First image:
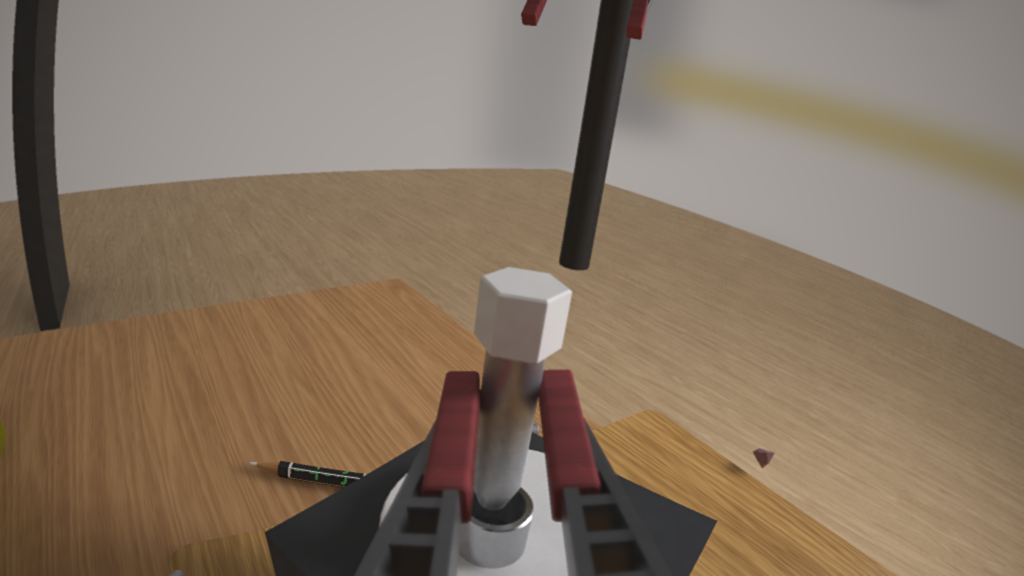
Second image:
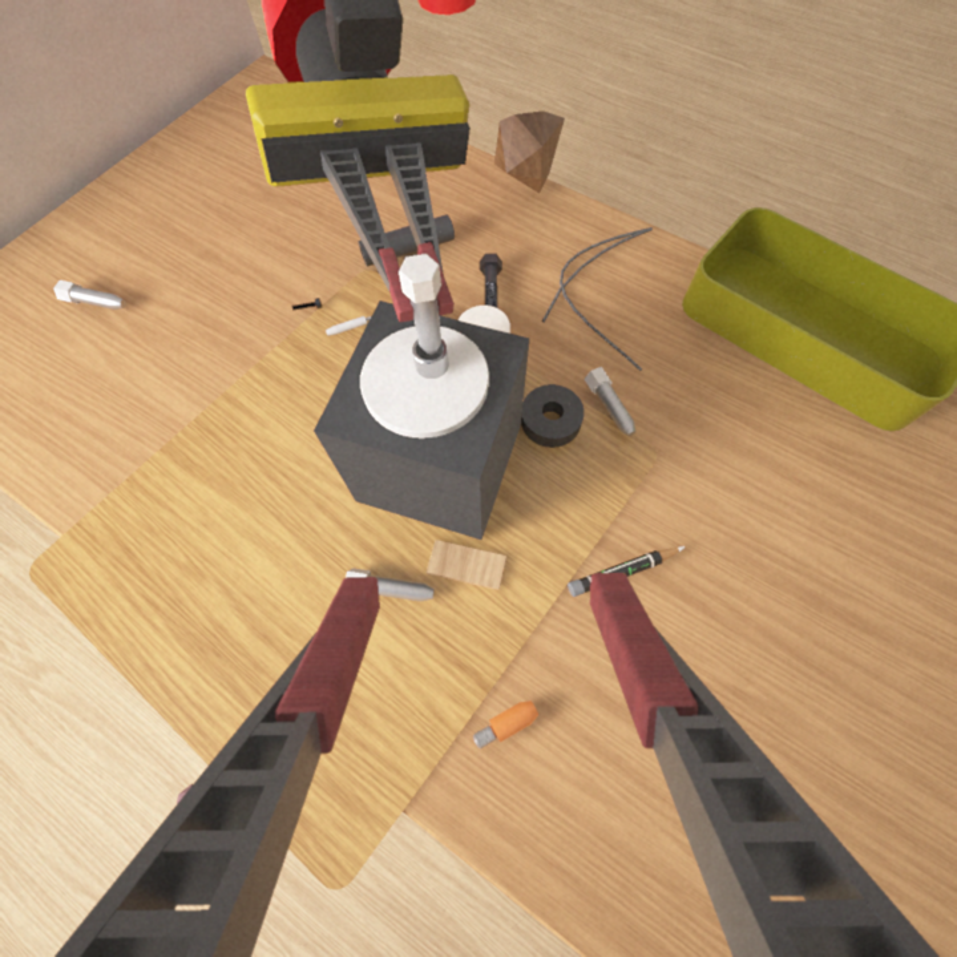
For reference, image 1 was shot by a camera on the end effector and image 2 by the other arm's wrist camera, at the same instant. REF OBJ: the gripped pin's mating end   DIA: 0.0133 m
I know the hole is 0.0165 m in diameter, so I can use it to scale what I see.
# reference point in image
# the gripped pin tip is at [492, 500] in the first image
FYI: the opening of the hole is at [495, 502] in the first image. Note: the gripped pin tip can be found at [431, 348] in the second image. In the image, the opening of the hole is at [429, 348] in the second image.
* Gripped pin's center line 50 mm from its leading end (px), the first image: [518, 334]
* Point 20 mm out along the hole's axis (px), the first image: [505, 445]
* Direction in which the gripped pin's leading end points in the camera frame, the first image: [-0.13, 0.93, 0.35]
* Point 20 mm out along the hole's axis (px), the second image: [426, 325]
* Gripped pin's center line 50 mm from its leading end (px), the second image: [421, 286]
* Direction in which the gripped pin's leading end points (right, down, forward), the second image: [0.01, 0.40, 0.92]
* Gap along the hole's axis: 0.2 mm
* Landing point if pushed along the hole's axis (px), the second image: [431, 349]
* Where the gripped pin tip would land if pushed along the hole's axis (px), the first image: [492, 501]
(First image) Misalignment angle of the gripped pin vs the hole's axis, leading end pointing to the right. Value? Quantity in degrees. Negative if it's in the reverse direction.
0
